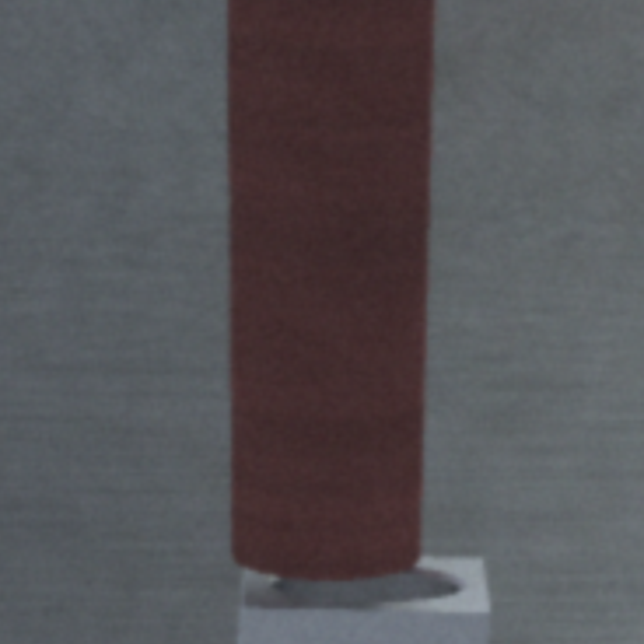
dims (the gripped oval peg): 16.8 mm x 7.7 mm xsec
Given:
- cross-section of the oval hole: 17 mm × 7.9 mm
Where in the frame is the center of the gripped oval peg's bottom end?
(326, 556)
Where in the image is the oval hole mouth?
(366, 582)
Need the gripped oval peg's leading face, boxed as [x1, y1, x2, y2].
[232, 532, 419, 580]
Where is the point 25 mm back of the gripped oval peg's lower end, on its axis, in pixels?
(328, 319)
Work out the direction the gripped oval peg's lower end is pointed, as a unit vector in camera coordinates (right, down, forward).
[-0.12, 0.88, 0.45]
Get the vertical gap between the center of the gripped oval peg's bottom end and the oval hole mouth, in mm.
2.5 mm
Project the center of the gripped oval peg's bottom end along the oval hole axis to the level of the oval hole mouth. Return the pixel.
(324, 581)
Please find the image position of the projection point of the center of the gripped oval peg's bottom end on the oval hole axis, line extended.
(368, 557)
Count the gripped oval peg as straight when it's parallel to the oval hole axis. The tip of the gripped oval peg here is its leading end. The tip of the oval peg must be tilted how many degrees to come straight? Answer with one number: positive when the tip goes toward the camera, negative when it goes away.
+12.0°
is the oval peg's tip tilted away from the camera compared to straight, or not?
yes
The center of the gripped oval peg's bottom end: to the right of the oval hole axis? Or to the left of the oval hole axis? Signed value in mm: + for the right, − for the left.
-3.7
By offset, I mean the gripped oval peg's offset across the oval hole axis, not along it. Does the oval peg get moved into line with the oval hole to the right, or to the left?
right
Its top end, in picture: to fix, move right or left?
right
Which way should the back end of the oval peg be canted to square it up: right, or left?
It should be canted right.
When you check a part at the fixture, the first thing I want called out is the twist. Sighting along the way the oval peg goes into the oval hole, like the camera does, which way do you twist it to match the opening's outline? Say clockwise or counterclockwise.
counterclockwise
